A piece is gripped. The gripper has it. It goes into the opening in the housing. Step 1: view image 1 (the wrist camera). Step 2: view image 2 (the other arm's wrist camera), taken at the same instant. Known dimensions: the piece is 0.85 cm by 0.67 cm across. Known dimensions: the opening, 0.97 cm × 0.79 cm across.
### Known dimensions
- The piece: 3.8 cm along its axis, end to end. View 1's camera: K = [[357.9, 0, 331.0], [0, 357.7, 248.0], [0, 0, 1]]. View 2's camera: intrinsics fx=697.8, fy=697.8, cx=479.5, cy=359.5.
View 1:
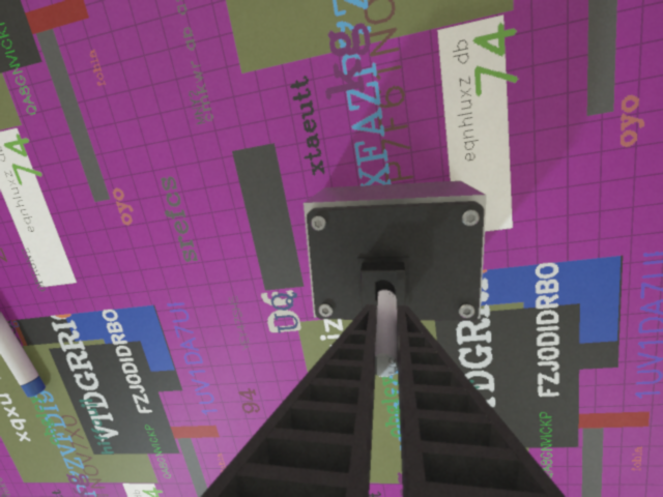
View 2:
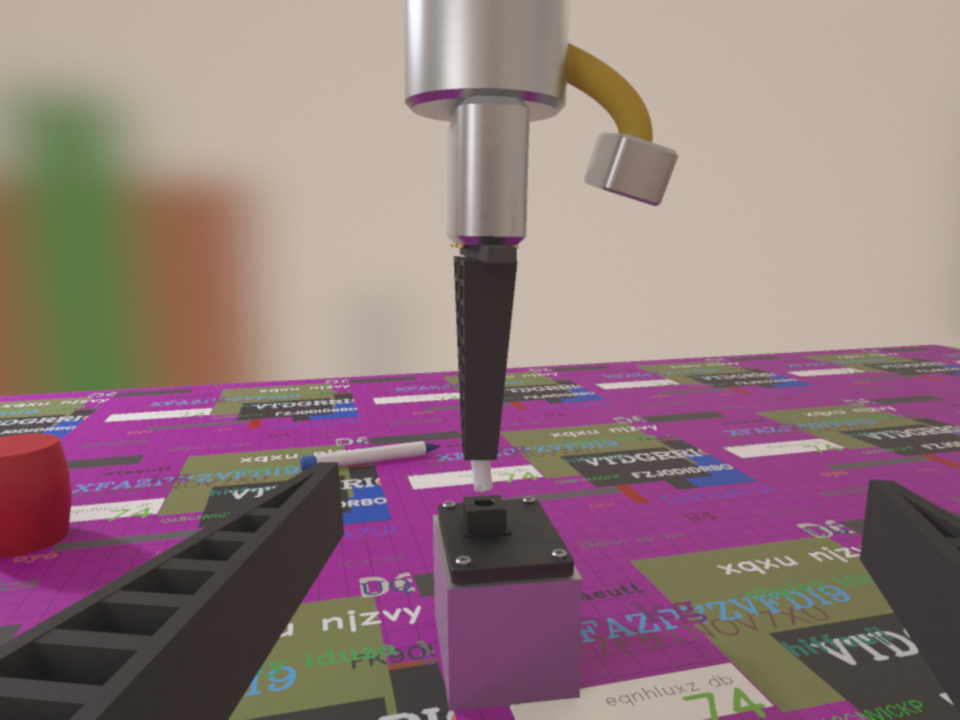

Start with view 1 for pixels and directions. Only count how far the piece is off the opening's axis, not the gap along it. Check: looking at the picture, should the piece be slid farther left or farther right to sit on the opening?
Farther left
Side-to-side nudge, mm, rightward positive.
-0.8 mm
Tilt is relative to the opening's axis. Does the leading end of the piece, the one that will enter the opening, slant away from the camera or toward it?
toward
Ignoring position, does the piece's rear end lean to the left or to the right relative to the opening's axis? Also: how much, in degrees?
left, 0.1°
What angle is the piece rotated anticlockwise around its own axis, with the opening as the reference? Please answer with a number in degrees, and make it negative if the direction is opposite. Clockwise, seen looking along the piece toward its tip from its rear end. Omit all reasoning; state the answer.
-1.9
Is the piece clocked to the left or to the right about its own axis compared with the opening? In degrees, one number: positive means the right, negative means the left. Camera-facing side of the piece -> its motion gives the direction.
1.9
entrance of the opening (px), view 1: [383, 291]
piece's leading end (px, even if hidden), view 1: [384, 299]
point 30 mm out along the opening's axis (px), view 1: [381, 328]
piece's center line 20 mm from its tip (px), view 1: [384, 329]
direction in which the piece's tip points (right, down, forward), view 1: [0.15, -0.39, 0.91]
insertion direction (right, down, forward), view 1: [0.15, -0.29, 0.95]
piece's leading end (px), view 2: [483, 488]
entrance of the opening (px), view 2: [484, 502]
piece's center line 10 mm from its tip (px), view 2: [481, 468]
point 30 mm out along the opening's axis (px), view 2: [483, 439]
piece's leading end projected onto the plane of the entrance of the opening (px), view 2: [483, 503]
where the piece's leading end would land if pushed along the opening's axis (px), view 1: [385, 292]
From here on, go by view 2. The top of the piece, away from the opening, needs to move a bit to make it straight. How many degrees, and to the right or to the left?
6.1° to the right
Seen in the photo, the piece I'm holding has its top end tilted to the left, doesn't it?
Yes
